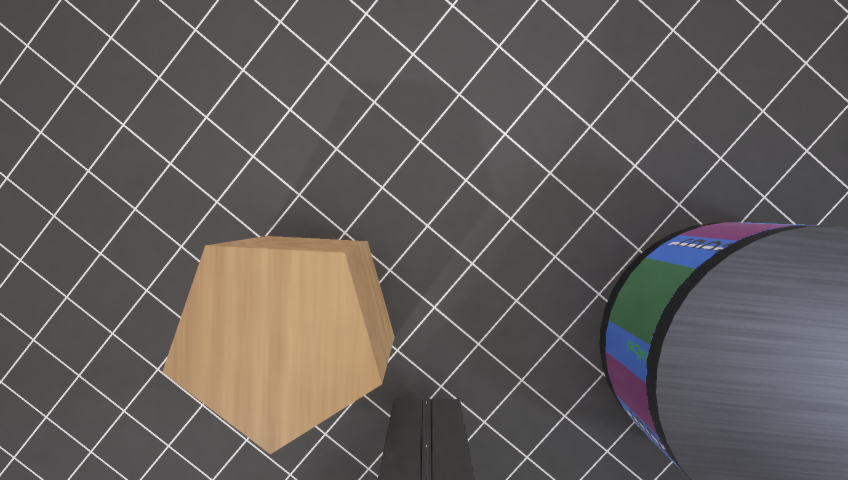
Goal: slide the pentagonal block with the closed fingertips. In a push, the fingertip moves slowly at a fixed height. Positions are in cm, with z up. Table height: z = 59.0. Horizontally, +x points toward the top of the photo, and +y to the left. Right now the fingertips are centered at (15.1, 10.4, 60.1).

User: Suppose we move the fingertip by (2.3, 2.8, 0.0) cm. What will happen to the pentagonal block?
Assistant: It slides along with almost no turn.

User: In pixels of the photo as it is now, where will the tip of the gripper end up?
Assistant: (345, 350)

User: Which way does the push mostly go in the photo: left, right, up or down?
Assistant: left

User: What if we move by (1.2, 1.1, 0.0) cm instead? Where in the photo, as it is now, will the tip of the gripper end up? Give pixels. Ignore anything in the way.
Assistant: (393, 381)

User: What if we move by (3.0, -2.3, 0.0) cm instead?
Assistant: (494, 330)
